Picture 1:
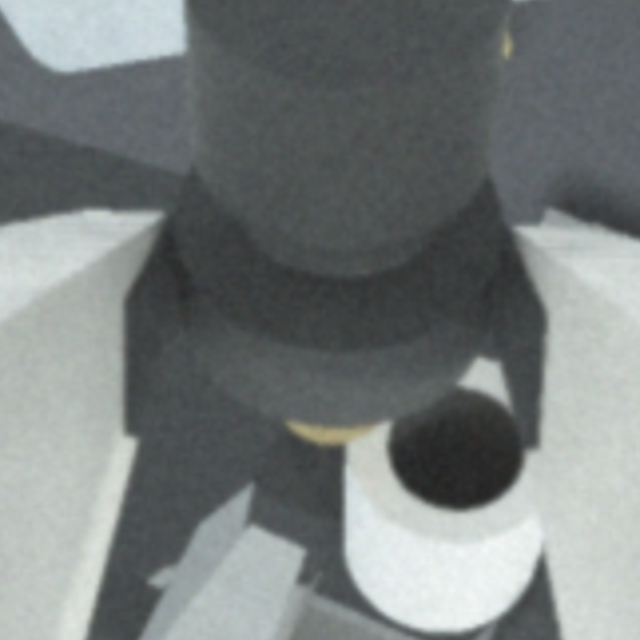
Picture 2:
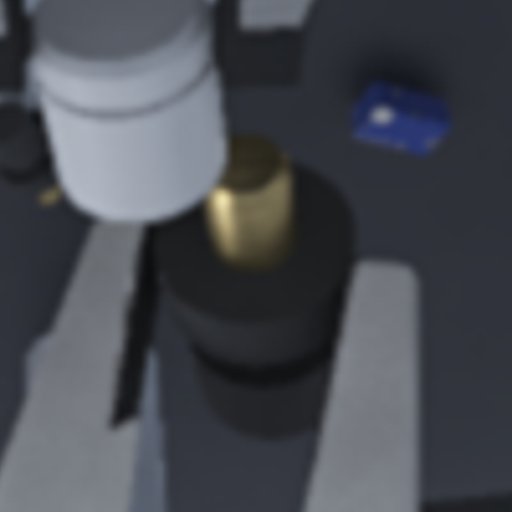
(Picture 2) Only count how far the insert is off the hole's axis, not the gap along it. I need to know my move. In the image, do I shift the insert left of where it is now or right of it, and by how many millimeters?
Left of it, 12 mm

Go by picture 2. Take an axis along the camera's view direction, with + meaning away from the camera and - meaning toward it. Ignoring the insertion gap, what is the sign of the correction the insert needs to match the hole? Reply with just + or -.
+

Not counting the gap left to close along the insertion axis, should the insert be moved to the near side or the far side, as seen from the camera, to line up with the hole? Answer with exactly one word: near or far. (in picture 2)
far

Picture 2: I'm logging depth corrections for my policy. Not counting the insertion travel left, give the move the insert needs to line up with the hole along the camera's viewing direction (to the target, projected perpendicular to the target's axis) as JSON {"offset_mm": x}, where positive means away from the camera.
{"offset_mm": 1}

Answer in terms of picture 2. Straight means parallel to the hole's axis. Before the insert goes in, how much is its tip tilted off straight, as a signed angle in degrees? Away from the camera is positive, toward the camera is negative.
-6°

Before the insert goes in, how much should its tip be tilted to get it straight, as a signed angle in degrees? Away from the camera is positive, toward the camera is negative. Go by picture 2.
+6°

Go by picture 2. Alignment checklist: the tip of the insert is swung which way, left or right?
left

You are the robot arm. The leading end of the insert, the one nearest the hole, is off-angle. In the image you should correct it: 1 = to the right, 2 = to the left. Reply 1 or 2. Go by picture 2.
1
